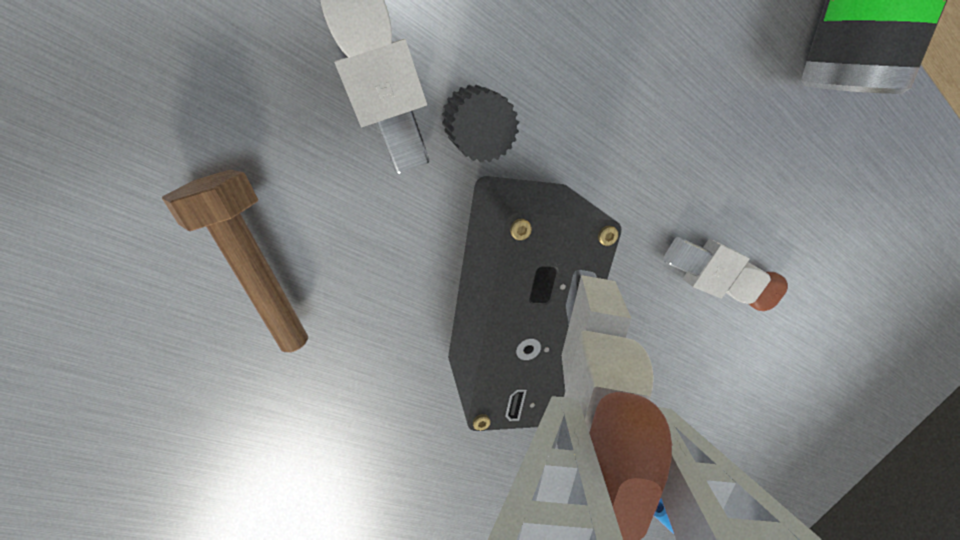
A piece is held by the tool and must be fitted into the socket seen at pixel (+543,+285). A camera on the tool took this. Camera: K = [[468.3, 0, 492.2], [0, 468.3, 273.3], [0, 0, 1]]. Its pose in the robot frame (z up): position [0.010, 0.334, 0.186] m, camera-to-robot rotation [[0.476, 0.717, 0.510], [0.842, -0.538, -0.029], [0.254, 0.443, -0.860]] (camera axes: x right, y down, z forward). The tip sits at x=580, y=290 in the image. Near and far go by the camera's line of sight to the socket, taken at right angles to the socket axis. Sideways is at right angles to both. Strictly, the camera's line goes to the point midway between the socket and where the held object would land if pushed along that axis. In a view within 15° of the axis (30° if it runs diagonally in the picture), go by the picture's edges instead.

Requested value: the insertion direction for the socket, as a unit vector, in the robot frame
[0.00, 0.00, -1.00]
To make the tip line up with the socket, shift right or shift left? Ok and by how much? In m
Left, 0.008 m
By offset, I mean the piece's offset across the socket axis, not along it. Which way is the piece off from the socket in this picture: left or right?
right
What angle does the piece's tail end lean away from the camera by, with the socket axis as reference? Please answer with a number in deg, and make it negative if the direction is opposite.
-17
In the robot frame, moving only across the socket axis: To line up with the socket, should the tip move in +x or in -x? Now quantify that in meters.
+x, 0.008 m
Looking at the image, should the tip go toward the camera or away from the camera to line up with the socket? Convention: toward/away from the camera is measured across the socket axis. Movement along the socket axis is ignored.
Away
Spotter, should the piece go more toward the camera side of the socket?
No
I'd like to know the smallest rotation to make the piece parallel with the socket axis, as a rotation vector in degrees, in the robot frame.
[-14, 15, 0]
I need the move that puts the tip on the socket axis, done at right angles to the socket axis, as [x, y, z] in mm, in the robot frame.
[8.3, -7.4, 0.0]
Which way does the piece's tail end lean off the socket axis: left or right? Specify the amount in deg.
Left, 12°
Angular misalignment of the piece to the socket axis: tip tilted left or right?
Right
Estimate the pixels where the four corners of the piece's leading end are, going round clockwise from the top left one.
x=574, y=269, x=596, y=273, x=586, y=311, x=565, y=308
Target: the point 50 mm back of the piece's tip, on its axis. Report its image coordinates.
x=603, y=386
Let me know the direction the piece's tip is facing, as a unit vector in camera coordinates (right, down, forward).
[0.08, -0.36, 0.93]
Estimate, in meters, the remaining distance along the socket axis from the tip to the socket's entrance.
0.024 m
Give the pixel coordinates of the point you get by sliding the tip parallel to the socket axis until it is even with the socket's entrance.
x=551, y=257
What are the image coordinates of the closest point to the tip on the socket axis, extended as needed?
x=570, y=322
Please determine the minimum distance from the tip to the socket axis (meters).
0.011 m
